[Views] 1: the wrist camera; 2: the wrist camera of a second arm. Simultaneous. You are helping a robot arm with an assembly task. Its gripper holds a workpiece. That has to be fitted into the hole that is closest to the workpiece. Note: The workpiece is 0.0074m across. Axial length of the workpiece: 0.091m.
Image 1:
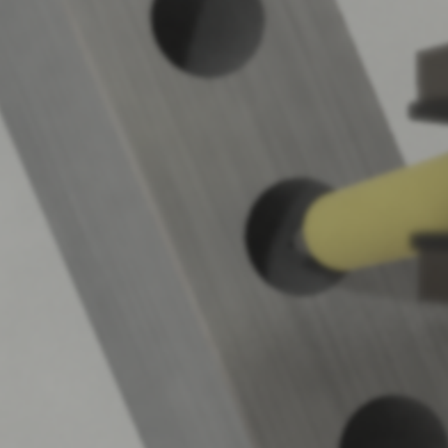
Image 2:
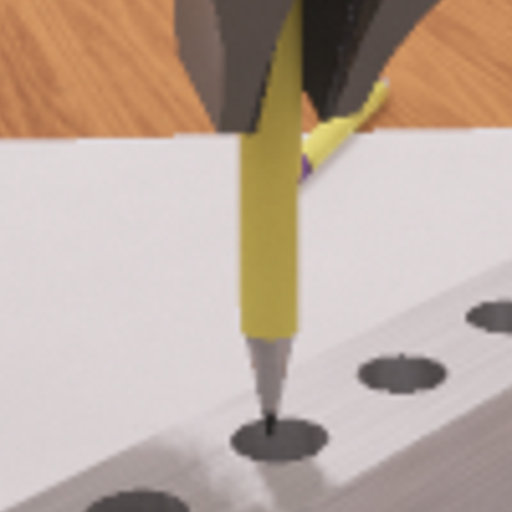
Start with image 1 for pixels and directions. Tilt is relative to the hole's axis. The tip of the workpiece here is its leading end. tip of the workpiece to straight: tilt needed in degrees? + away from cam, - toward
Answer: -5.4°
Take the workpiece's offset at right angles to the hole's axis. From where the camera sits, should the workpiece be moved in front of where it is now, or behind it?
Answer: behind
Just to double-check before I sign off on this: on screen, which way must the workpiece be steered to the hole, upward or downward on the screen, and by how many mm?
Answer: Upward, 0.8 mm
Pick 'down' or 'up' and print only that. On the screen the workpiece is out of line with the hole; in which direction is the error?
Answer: down
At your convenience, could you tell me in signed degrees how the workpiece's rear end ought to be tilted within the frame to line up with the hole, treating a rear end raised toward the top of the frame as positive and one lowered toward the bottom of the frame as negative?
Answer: -4.8°
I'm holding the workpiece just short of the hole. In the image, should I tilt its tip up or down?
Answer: Up
